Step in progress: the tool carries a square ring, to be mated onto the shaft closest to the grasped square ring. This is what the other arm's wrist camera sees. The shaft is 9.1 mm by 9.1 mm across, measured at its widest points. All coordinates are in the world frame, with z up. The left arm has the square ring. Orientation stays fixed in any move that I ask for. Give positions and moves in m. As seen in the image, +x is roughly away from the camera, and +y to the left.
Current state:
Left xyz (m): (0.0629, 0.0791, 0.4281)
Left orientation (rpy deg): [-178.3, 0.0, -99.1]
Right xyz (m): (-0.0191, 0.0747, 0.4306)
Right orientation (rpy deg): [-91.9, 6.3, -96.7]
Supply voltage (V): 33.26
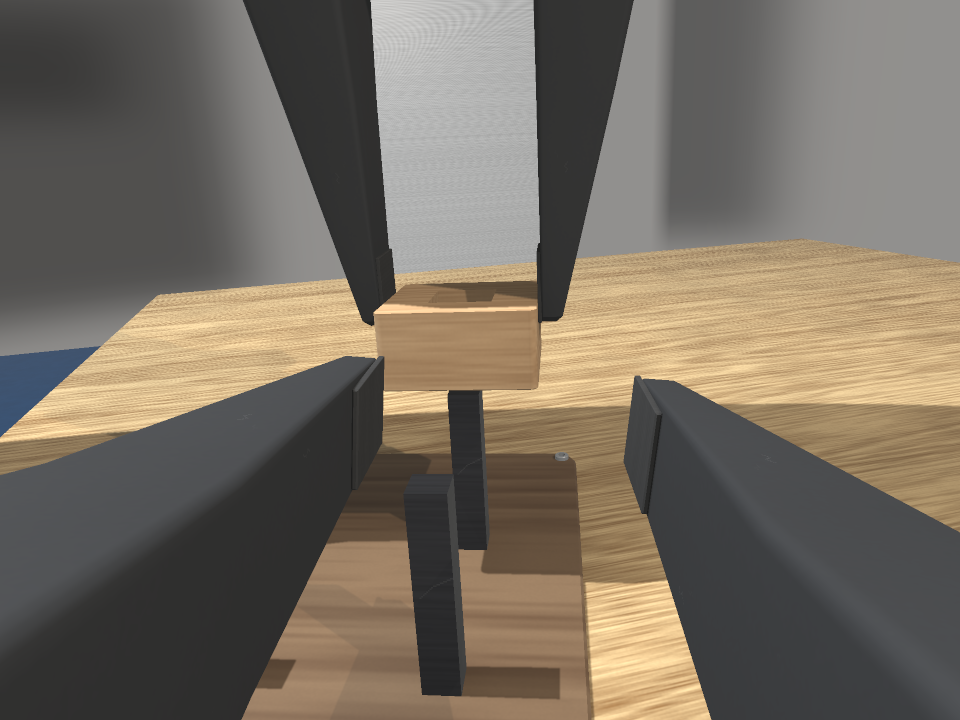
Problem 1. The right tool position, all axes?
(-0.0191, 0.0747, 0.4306)
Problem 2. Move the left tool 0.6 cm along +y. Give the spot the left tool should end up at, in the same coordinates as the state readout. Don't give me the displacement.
(0.0629, 0.0851, 0.4281)
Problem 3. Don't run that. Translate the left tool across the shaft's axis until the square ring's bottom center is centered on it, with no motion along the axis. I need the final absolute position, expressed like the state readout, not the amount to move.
(0.0631, 0.0802, 0.4281)
